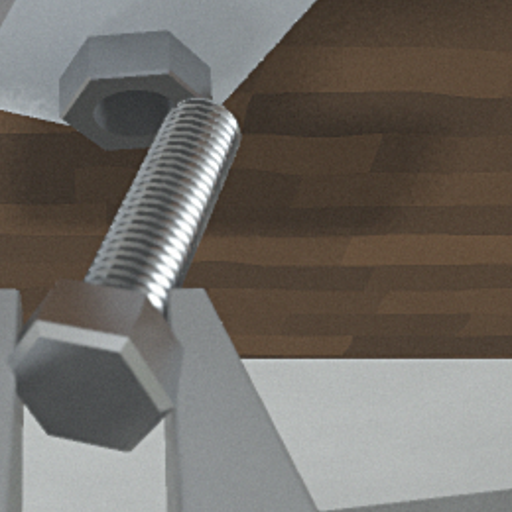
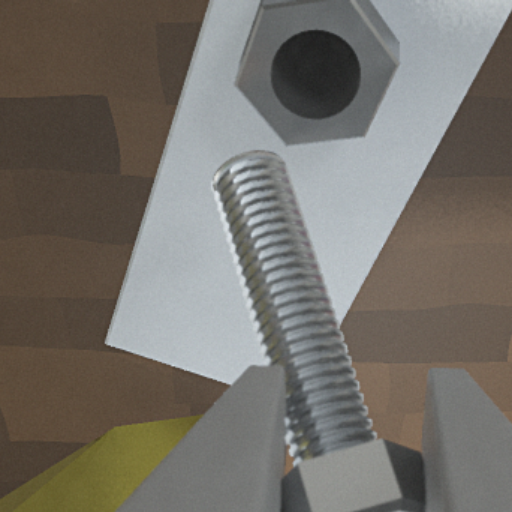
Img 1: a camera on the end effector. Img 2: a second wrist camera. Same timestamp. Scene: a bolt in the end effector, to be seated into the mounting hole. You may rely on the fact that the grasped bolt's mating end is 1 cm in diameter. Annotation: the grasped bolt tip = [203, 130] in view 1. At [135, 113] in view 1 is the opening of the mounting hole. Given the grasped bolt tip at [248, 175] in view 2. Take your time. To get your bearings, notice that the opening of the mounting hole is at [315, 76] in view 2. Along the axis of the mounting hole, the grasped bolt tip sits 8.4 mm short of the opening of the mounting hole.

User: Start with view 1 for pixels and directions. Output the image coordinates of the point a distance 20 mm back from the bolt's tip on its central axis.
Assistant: [161, 221]
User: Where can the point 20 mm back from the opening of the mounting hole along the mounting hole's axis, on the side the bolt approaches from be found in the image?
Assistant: [138, 243]
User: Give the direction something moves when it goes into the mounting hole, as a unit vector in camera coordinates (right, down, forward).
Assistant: [0.00, -0.89, 0.45]
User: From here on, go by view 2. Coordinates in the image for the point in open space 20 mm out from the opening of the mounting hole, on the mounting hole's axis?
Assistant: [307, 156]
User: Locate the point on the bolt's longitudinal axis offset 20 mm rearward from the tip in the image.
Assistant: [290, 309]
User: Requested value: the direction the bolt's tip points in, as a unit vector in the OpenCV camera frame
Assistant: [-0.26, -0.90, 0.35]
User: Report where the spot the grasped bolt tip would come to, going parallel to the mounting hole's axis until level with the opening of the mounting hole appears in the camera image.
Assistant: [254, 142]
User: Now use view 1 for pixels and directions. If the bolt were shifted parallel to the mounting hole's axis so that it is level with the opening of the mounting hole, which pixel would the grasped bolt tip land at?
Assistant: [200, 75]
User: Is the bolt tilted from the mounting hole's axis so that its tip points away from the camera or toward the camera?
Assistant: Away
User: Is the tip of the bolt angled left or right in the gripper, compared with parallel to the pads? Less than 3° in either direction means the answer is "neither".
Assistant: Right
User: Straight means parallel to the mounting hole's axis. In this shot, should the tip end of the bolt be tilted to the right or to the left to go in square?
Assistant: It should be tilted to the left.
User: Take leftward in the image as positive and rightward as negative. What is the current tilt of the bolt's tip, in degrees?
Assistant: -16°
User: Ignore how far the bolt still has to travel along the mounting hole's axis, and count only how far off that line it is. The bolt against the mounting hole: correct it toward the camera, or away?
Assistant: away
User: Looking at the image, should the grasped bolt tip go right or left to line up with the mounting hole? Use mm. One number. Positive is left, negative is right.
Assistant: 9
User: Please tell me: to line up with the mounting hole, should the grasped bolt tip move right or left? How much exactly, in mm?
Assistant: Left, 9 mm
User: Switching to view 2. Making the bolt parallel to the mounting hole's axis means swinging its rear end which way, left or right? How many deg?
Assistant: Left, 22°
